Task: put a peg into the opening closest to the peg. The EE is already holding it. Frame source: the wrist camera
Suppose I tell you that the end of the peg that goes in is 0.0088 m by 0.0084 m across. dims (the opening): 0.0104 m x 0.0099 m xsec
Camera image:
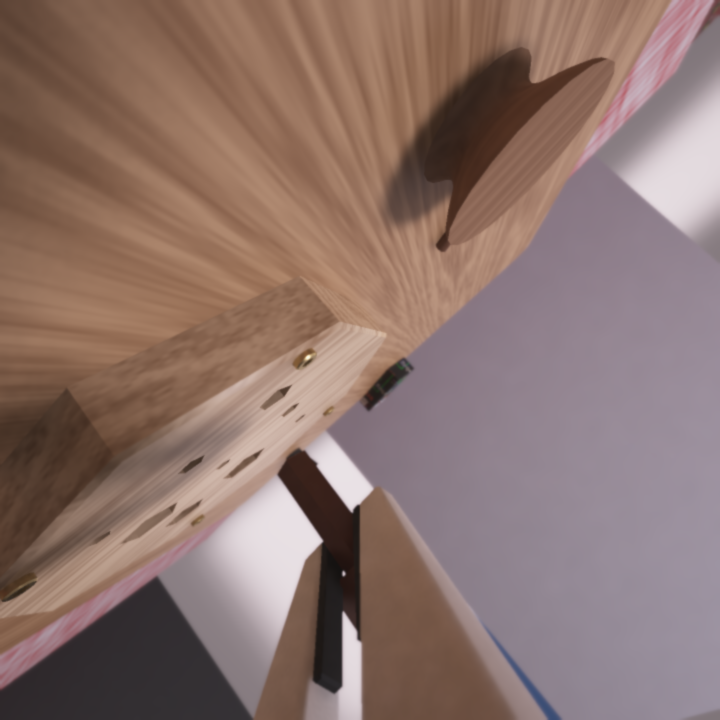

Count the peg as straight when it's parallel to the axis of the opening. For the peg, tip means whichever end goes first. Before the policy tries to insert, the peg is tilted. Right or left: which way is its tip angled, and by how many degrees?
Right, 2 degrees
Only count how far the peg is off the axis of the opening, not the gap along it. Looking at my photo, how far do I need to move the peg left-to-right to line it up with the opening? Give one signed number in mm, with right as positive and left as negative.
+6.6 mm
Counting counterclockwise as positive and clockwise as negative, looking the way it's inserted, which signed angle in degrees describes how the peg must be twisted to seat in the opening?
-23°
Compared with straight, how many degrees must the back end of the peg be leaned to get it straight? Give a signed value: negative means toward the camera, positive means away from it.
+15°
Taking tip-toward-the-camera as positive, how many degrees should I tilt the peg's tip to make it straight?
15 degrees
